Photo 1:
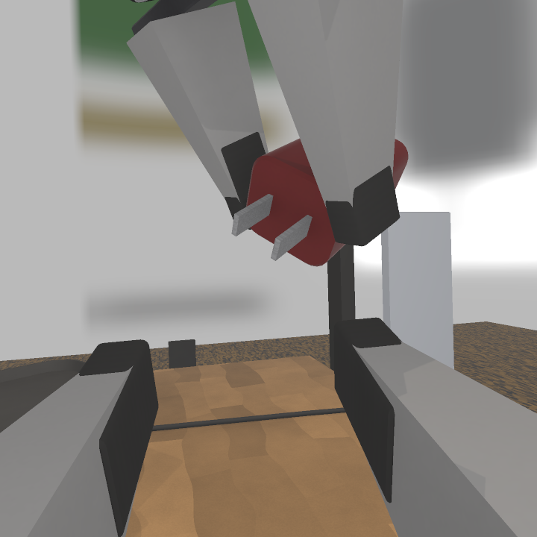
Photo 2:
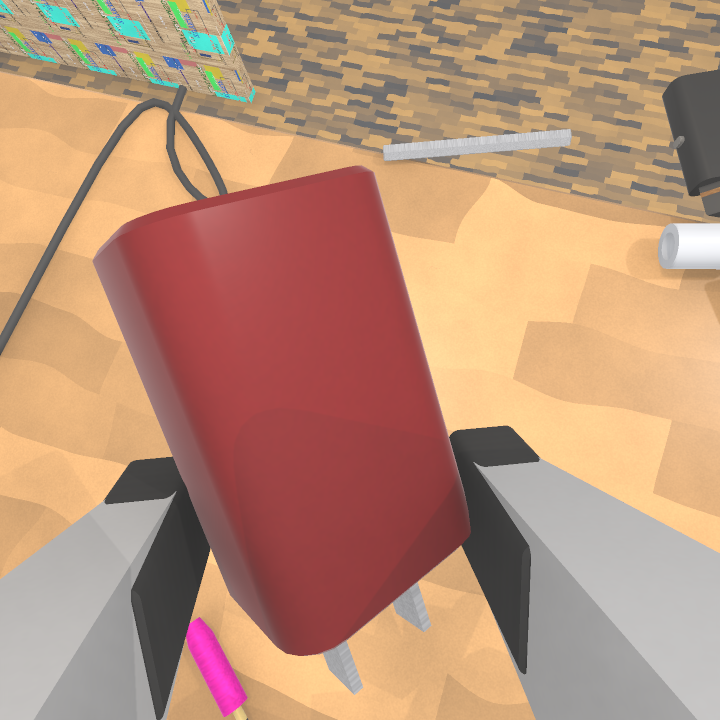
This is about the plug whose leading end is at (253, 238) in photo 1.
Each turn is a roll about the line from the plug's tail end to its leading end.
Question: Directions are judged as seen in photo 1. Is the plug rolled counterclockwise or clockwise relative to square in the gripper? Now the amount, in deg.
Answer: Clockwise, 31°
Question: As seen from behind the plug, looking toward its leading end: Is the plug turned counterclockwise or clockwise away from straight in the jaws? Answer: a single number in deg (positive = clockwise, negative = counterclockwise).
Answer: -31
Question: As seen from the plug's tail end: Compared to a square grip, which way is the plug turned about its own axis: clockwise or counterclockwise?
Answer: Counterclockwise
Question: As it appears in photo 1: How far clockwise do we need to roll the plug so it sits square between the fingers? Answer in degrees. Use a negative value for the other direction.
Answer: -31
